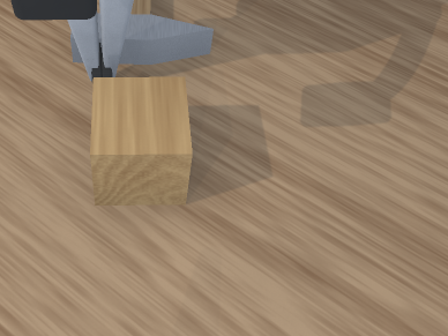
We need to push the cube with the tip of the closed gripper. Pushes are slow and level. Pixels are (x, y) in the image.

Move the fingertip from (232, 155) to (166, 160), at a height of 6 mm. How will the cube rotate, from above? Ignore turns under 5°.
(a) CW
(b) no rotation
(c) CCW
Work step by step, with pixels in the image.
In the image, it goes mostly left.
The center of mass is at (139, 141). Projected to the push's height, it's at (139, 161).
The push's line passes through the center of mass.
Pushing left, through the center of mass, slides it with almost no turn.
Answer: b
